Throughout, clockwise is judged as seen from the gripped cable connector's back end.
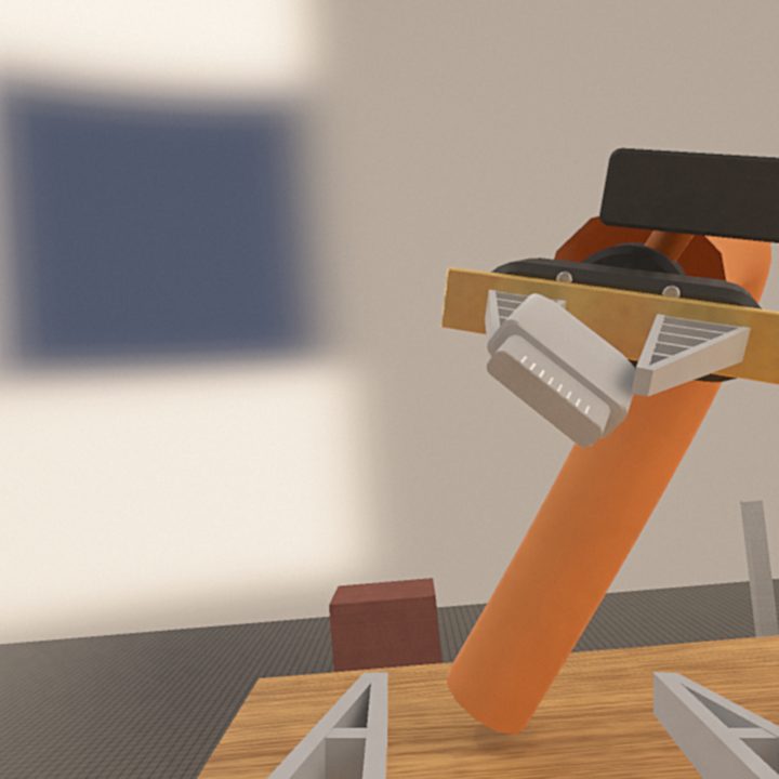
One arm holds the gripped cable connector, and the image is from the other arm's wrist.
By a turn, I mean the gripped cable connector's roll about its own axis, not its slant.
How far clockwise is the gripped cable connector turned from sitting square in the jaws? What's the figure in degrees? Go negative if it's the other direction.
-31
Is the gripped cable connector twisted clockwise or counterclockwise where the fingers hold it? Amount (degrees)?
counterclockwise, 31°
